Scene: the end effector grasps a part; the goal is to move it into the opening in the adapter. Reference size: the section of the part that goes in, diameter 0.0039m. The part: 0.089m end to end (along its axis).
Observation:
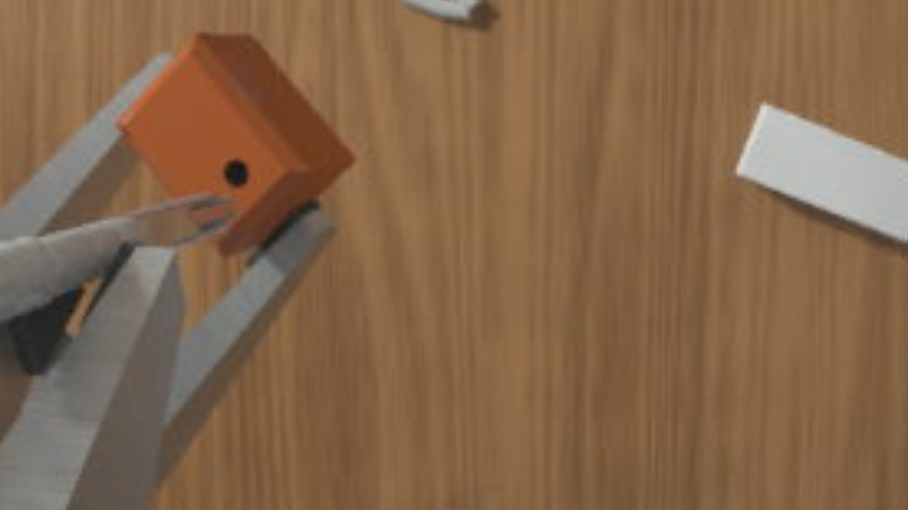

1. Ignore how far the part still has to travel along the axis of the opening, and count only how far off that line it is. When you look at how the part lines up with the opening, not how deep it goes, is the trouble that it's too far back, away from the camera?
Yes

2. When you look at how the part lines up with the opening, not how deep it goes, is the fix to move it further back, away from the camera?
No

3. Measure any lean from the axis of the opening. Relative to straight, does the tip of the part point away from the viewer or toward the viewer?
away

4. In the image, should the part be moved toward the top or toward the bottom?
Top

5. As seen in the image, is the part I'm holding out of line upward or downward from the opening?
downward

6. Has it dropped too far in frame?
Yes
